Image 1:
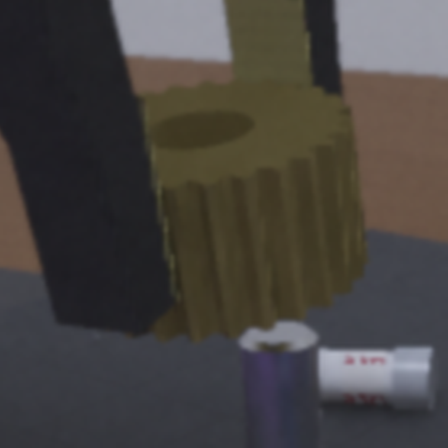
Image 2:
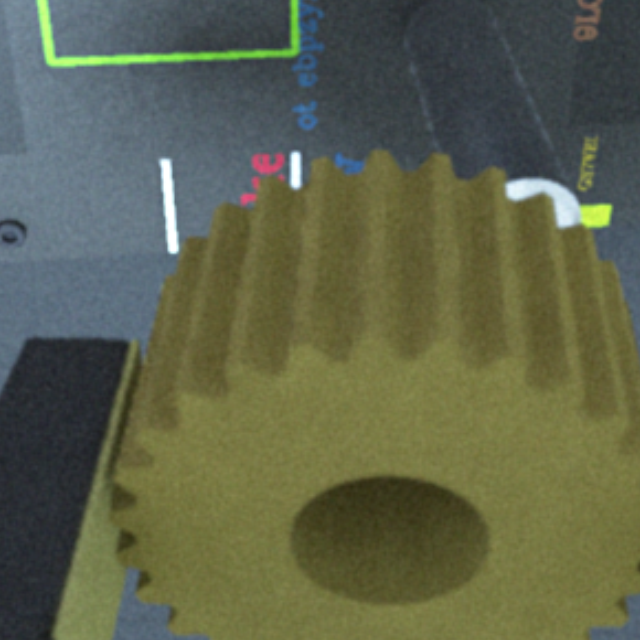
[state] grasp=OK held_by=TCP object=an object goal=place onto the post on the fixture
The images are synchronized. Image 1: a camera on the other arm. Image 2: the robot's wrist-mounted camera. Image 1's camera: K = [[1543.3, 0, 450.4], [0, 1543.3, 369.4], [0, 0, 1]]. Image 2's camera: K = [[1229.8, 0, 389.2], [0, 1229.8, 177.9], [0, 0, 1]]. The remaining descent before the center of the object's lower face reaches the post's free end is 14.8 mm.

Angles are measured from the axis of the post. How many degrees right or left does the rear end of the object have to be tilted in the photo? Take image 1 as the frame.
4° right.
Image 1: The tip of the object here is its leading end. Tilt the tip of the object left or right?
Left
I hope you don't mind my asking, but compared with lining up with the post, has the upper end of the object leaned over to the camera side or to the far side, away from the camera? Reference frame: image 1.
Camera side
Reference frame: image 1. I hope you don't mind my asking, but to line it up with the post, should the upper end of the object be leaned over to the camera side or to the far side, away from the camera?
Far side
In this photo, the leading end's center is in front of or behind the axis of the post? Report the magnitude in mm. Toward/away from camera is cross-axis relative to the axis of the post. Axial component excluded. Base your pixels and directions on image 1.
14.1 mm in front
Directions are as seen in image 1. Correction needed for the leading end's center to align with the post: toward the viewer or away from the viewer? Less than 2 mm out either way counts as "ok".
away
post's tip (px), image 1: [278, 332]
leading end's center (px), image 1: [221, 273]
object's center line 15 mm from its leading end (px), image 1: [207, 181]
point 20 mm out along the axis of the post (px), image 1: [271, 213]
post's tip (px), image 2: [525, 235]
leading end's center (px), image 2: [393, 344]
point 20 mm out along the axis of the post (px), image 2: [574, 366]
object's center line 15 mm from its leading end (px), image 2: [390, 465]
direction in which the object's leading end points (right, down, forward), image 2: [0.01, -0.58, 0.81]
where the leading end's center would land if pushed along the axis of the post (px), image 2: [373, 247]
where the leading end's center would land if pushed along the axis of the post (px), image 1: [228, 364]
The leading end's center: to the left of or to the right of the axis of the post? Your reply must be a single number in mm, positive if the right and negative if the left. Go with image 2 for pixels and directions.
-15.8
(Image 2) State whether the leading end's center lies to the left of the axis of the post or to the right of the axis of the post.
left
